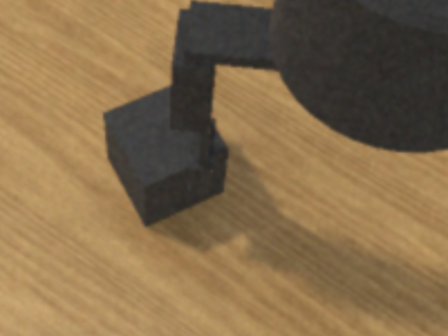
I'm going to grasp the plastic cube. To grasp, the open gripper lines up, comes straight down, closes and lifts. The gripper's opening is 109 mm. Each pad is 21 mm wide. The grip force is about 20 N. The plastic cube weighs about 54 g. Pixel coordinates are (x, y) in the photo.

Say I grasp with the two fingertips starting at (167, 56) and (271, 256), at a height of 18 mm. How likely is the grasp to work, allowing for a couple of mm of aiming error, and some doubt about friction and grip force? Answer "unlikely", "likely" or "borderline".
likely
